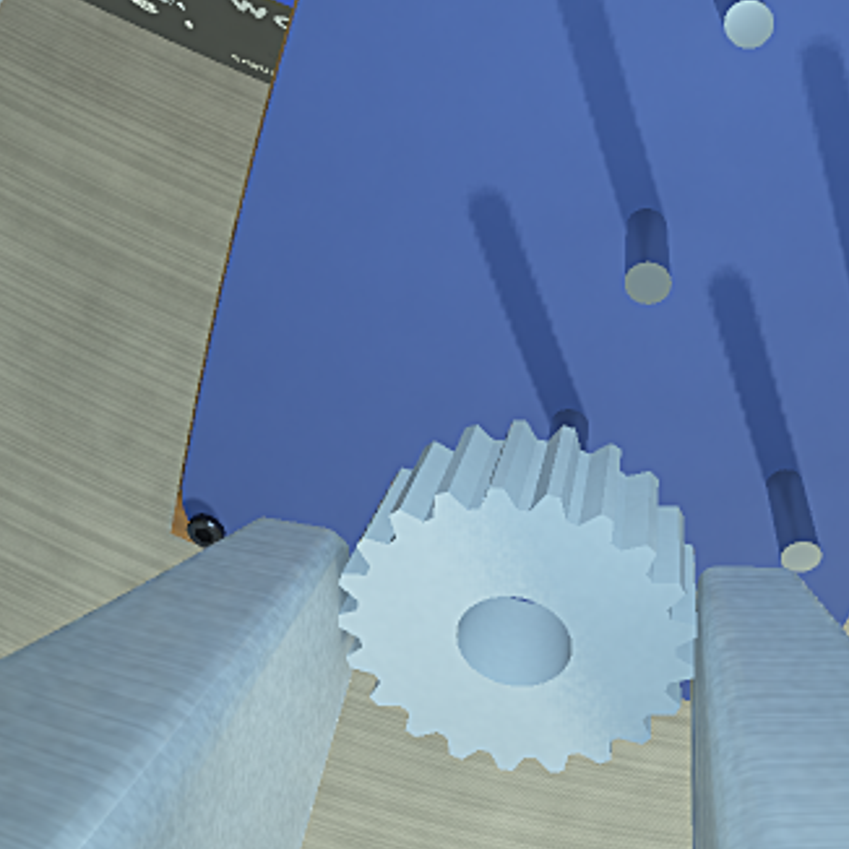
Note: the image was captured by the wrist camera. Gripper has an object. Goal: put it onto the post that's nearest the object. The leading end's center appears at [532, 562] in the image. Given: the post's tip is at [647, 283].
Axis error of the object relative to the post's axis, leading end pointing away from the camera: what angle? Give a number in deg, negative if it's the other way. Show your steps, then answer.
Leading end at [532, 562]
10 mm back along its center line: [513, 643]
If it were straight, that would be at [520, 662]
The difference has a component of 17.0 px nearer to the camera
At about 11.48 px/mm, that's 17.0 / 11.48 = 1.5 mm
Its tail end leans asin(1.5 / 10) = 9° that way, so its leading end points further from the camera
Answer: 9
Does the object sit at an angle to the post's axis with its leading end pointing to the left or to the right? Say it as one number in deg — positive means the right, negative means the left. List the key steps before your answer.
Leading end at [532, 562]
10 mm back along its center line: [513, 643]
If it were straight, that would be at [520, 662]
The difference has a component of 6.9 px to the left
At about 17.15 px/mm, that's 6.9 / 17.15 = 0.4 mm
Its tail end leans asin(0.4 / 10) = 2° that way, so its leading end points to the right
Answer: 2
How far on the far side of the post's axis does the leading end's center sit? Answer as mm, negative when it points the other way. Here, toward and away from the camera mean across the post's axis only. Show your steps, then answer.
Leading end at [532, 562], post at [647, 283]
Gap along the axis ≈ 58.3 mm
Pushed straight on, it lands at [575, 240]
Its miss has a component of 38.0 px nearer to the camera
Scale that way ≈ 7.83 px/mm
Offset = 38.0 / 7.83 = 4.9 mm
Answer: -4.9
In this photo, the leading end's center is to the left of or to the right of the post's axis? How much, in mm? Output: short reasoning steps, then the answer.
Leading end at [532, 562], post at [647, 283]
Gap along the axis ≈ 58.3 mm
Pushed straight on, it lands at [575, 240]
Its miss has a component of 74.7 px to the left
Scale that way ≈ 8.66 px/mm
Offset = 74.7 / 8.66 = 8.6 mm
Answer: 8.6 mm left
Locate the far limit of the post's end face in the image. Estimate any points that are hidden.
[646, 304]
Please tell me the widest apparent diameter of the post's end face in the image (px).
47
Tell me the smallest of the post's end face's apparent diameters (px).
42
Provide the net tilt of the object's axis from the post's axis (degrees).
9
